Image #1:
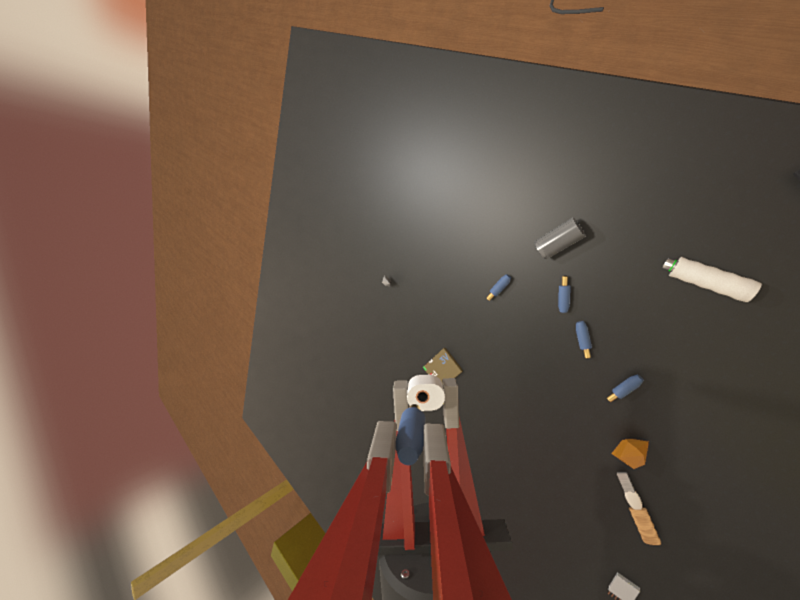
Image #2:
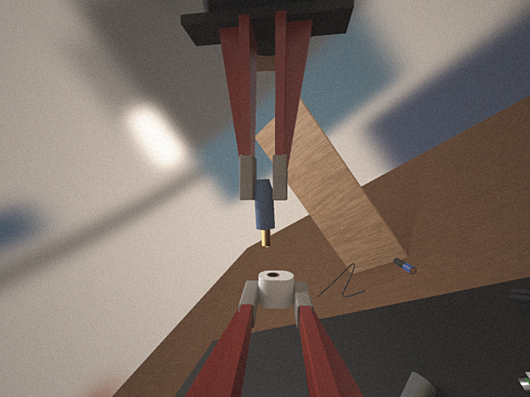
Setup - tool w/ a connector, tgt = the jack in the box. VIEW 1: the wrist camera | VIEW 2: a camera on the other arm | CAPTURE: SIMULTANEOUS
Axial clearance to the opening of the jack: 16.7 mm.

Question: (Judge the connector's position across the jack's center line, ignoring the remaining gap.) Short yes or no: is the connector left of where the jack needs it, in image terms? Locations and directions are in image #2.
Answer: Yes
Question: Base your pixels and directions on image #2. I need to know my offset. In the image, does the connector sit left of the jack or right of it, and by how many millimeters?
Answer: Left of it, 4 mm
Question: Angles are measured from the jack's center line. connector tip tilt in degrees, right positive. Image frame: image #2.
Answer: 3
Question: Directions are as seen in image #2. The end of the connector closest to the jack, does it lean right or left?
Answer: It leans right.
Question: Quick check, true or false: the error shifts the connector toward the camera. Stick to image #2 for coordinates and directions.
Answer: False
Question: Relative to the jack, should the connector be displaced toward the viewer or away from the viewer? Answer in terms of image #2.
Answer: Toward the viewer
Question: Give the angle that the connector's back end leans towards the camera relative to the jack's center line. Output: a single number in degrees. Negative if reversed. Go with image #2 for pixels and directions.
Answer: 1
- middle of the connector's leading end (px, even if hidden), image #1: [414, 408]
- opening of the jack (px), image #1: [422, 396]
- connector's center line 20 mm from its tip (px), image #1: [411, 428]
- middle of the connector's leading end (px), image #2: [266, 246]
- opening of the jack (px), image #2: [273, 274]
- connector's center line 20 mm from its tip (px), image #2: [264, 213]
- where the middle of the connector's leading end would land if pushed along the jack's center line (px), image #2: [266, 274]
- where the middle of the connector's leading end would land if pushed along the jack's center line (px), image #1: [415, 395]
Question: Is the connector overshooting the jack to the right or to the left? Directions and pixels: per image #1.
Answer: left
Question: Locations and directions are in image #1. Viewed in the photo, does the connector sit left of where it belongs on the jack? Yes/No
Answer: Yes
